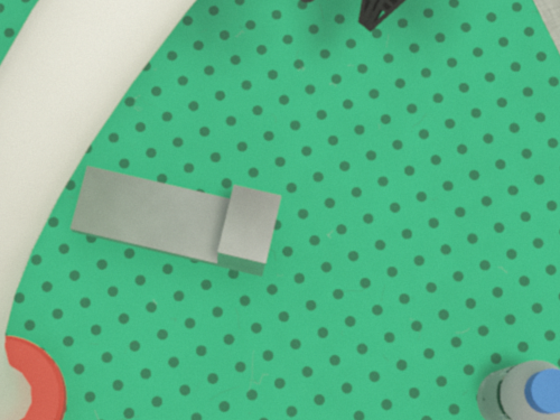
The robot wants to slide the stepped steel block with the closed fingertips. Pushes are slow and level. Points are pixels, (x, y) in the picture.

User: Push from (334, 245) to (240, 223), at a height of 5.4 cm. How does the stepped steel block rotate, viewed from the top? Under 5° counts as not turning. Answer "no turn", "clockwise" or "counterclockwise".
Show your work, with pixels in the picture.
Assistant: In the picture, it goes mostly left.
The center of mass is at (208, 225). Projected to the push's height, it's at (207, 215).
The push's line passes through the center of mass.
Pushing left, through the center of mass, slides it with almost no turn.
Answer: no turn
